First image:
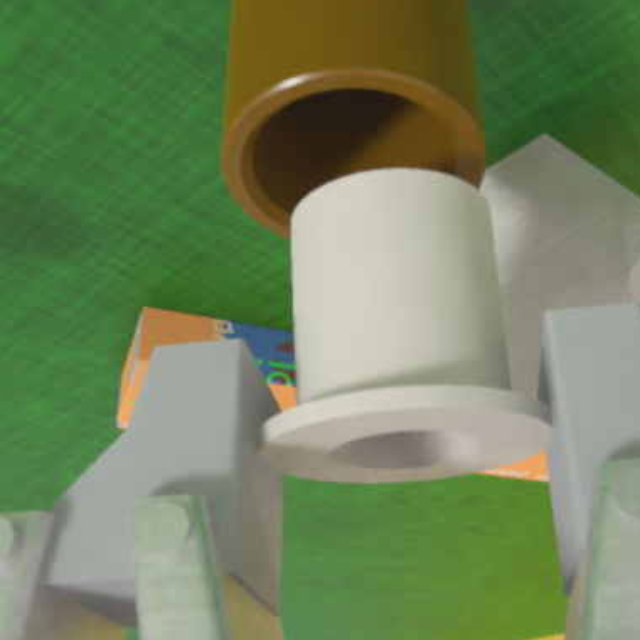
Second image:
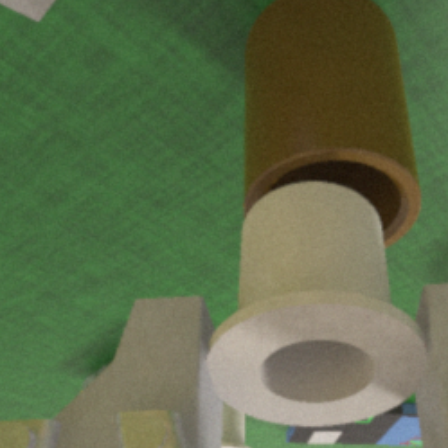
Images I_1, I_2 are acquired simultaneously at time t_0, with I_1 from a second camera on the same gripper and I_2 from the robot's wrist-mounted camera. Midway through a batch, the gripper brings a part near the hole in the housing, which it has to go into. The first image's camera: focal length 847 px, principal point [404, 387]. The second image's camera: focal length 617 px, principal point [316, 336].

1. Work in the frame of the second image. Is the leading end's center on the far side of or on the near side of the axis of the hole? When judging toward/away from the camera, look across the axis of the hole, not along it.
near side
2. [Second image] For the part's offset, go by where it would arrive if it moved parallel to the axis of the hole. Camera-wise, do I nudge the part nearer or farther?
farther
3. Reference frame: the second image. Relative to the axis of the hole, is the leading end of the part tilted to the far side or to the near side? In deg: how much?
far side, 9 deg
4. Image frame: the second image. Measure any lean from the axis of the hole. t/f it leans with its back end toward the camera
true
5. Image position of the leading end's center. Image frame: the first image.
[391, 224]
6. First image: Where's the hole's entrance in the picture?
[355, 174]
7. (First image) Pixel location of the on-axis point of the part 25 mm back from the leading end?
[406, 442]
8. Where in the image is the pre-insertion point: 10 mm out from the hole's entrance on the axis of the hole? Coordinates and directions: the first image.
[357, 247]
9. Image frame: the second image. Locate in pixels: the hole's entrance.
[332, 214]
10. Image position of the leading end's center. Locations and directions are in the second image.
[311, 236]
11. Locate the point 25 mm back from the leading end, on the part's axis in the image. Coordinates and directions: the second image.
[317, 367]
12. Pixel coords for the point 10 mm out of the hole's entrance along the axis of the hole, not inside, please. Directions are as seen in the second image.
[336, 264]
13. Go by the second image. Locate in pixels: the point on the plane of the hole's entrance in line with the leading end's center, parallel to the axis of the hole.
[310, 207]
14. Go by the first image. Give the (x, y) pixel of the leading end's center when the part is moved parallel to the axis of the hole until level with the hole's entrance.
[389, 183]
